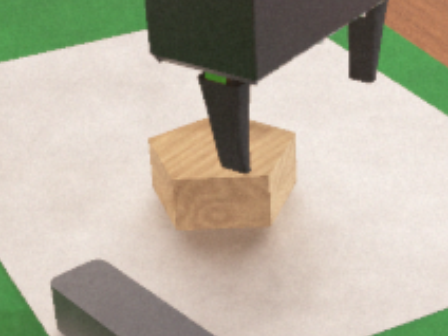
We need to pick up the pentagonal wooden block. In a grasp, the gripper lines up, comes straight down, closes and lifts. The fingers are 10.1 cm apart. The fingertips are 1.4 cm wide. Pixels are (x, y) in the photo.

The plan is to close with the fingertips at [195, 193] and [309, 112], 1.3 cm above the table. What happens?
A finger hits the pentagonal wooden block on the way in.
